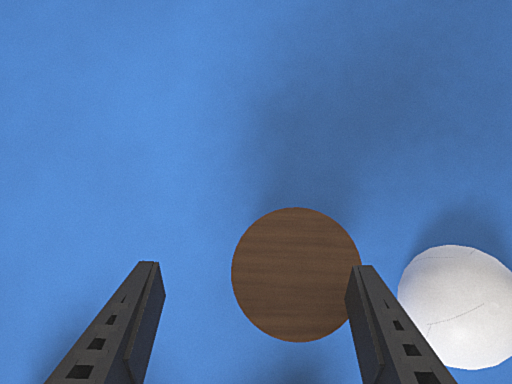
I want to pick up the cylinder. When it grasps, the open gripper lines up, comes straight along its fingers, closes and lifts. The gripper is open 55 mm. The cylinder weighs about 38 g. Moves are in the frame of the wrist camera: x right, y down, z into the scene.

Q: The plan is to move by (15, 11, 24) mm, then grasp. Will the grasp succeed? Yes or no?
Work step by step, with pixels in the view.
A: Open fingertips: (220, 291) and (371, 294)
Their height above the table: 27 mm
Way in: clear.
The fingers overlap it by 22 mm from their tips.
Width at the pads: 41 mm
Once gripped, the pads press on it about 5° from head-on.
Weight: about 38 g
Center of mass: (290, 273)
The pads can hold that.
Answer: Yes

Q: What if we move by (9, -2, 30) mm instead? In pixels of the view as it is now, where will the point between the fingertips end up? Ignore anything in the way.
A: (279, 255)

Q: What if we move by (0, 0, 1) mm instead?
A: (255, 279)

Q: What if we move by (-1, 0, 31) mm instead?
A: (253, 260)

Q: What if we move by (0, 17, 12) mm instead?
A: (255, 324)

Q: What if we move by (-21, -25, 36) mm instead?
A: (201, 194)
